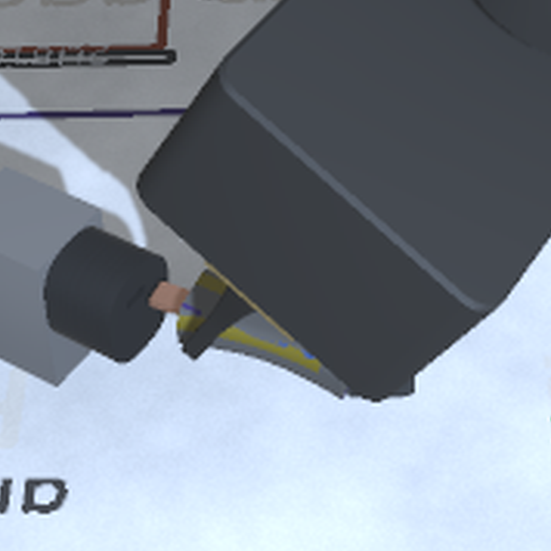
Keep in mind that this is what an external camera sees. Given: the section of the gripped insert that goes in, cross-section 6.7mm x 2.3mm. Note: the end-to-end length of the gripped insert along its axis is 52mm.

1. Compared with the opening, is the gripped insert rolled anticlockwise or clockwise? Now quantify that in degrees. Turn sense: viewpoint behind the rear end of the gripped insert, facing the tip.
Unclear from this view: somewhere between 31° clockwise and 21° anticlockwise. A closer look or another angle would help.
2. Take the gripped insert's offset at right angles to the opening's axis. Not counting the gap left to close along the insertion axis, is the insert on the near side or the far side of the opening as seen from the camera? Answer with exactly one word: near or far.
far
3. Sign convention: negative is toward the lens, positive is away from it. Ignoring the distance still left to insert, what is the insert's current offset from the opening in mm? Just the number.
4.2
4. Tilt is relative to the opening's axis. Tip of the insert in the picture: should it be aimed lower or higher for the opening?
higher
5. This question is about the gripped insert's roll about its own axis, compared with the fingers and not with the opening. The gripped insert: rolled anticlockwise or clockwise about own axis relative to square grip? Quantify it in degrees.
Unclear from this view: somewhere between 40° clockwise and 12° anticlockwise. I'd look again from closer, or from another side.
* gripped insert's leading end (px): (155, 293)
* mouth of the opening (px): (135, 297)
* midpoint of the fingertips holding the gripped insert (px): (217, 319)
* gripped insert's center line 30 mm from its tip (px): (268, 331)
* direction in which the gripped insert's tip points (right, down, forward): [-0.92, -0.27, 0.27]
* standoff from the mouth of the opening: 2.5 mm
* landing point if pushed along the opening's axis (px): (147, 289)
